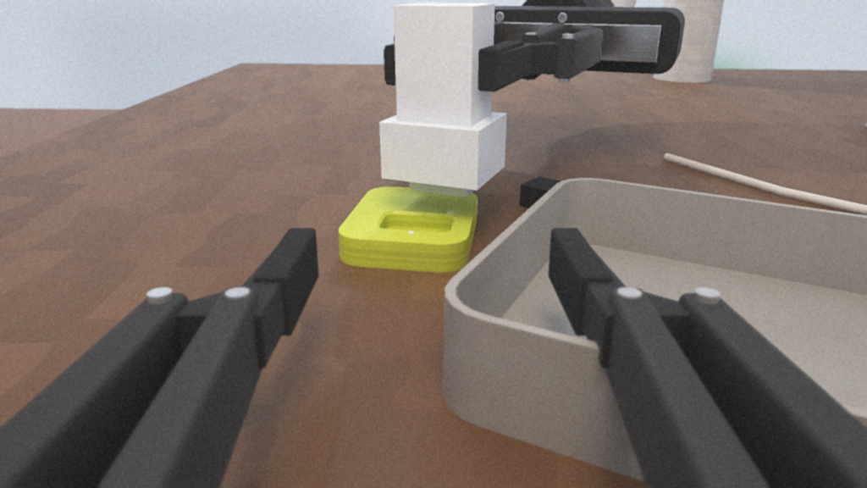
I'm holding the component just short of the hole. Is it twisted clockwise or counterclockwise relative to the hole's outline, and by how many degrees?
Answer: Clockwise, 15.2 degrees.
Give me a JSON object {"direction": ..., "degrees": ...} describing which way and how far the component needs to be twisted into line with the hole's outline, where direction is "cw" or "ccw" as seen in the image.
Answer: {"direction": "ccw", "degrees": 15.2}
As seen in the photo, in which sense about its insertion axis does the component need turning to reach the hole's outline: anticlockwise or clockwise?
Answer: anticlockwise
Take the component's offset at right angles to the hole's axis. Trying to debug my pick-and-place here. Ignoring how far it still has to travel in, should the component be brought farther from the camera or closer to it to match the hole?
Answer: Closer
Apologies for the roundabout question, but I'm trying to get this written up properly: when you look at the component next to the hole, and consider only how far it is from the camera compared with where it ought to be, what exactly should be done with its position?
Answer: Move it closer to the camera
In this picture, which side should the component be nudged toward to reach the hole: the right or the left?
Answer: It should be nudged toward the left.
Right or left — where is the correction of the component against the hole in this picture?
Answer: Left
